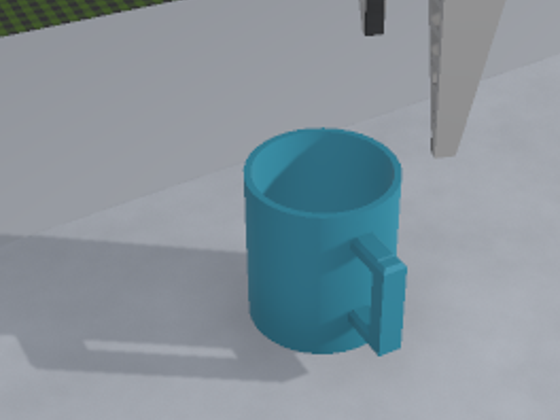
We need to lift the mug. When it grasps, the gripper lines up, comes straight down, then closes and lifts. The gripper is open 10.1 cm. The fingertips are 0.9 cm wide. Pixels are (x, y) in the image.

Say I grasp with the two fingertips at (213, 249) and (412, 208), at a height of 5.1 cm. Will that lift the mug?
Yes.
